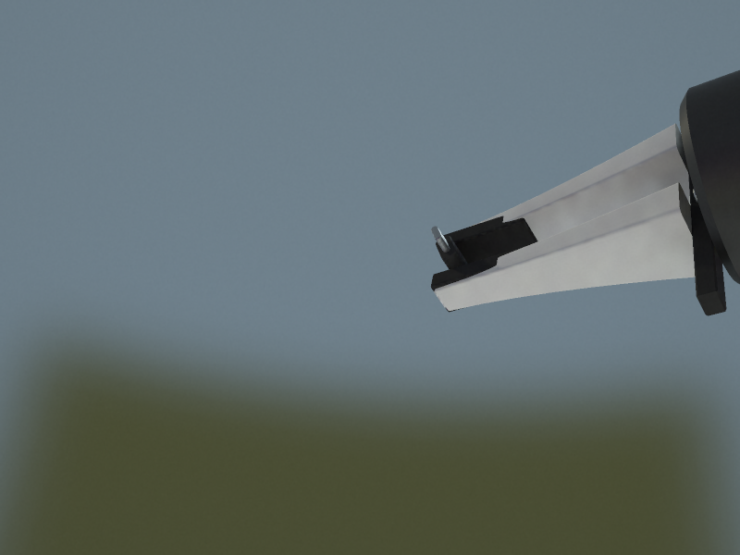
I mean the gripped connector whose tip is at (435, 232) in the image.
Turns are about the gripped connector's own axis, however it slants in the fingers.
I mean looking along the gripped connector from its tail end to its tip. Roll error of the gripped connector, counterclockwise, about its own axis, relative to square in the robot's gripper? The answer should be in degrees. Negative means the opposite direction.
-23

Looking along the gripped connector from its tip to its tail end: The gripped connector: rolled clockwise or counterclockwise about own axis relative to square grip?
counterclockwise

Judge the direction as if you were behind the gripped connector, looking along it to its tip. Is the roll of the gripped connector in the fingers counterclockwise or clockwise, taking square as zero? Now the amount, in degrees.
clockwise, 23°

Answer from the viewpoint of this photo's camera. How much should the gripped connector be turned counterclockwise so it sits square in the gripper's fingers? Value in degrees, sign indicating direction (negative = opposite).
-23
